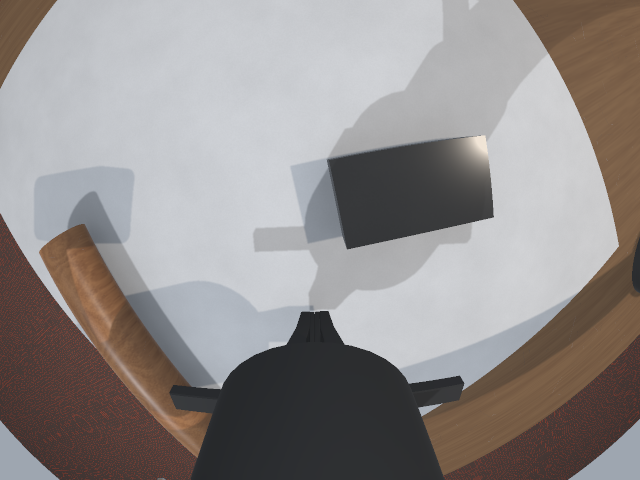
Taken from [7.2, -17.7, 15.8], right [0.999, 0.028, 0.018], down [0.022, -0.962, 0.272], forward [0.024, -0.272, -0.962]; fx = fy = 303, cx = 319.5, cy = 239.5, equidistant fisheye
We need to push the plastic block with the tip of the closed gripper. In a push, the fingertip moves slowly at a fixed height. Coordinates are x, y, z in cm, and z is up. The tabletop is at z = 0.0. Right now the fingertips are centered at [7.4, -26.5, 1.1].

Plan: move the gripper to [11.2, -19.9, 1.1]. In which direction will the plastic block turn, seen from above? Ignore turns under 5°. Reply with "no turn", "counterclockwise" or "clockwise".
clockwise

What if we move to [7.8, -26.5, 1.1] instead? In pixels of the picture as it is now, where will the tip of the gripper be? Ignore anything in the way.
[321, 320]
